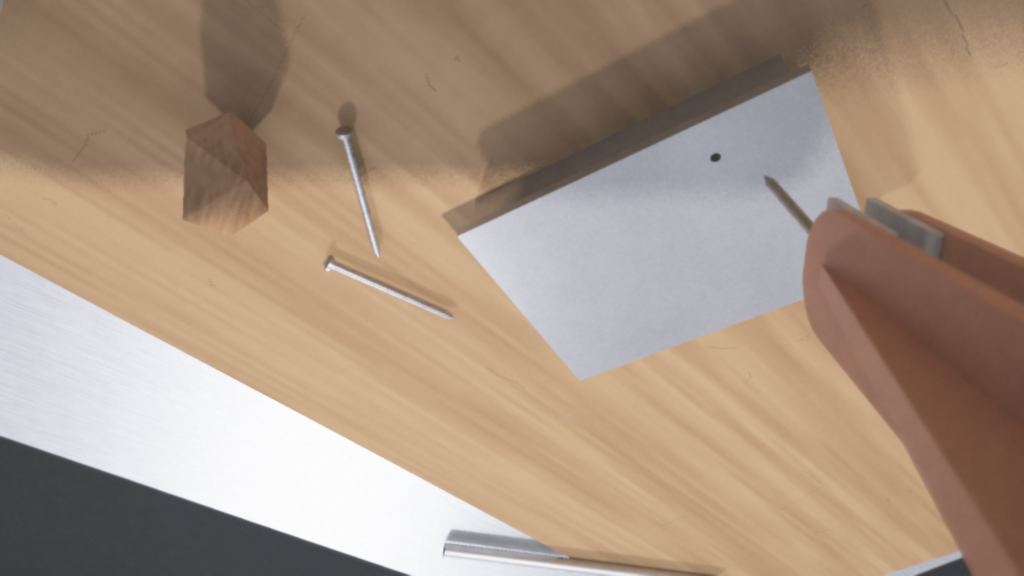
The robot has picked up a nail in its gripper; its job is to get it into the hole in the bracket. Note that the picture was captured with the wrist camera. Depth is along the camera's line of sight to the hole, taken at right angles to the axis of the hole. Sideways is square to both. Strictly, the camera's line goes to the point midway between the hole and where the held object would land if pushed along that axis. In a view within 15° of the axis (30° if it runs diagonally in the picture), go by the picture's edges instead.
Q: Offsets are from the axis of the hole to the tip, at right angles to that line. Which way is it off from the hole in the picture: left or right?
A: Right
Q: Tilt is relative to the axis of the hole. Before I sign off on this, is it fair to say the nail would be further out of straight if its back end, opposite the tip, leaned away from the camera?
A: No
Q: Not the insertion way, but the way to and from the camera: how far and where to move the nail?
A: 14.5 mm farther from the camera
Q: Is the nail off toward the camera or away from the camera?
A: toward the camera
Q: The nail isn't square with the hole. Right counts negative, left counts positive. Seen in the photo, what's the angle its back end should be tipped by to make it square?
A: 10°
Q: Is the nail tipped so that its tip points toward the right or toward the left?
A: Its tip points toward the left.
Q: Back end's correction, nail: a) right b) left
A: b
